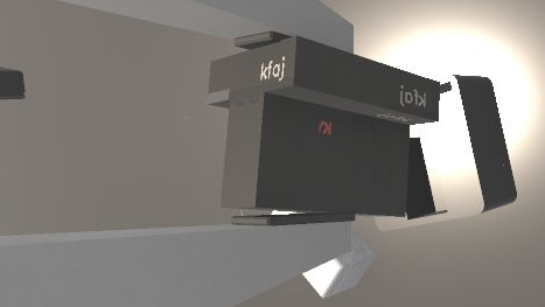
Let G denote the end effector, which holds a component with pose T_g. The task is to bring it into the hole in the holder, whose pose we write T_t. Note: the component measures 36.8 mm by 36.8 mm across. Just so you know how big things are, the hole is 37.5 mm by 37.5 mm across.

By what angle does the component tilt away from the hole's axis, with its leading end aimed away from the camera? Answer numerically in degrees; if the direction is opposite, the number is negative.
-8
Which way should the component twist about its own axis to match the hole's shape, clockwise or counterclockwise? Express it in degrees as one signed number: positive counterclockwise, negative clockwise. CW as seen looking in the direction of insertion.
8
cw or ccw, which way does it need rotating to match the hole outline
ccw
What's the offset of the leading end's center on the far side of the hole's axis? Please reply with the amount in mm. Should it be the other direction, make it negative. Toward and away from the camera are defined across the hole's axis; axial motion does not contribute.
-1.1
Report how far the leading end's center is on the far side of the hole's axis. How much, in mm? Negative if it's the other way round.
-1.1
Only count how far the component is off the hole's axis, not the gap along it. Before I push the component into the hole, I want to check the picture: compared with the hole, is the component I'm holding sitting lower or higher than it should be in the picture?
higher
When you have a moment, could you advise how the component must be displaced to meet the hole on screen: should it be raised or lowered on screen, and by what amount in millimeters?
Lowered, 2.1 mm
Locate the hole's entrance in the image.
(414, 156)
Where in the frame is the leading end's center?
(390, 152)
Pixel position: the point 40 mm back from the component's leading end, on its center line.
(264, 130)
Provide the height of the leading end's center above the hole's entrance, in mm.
12.2 mm
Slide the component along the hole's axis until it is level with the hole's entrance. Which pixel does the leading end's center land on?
(416, 149)
